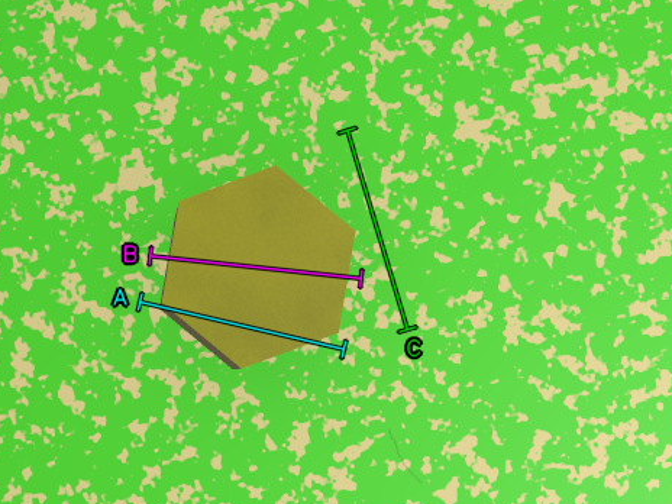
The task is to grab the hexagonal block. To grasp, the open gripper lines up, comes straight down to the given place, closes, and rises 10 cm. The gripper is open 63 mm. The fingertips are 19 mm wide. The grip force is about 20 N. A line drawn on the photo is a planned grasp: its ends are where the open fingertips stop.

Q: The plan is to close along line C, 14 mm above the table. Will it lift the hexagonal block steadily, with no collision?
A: No.
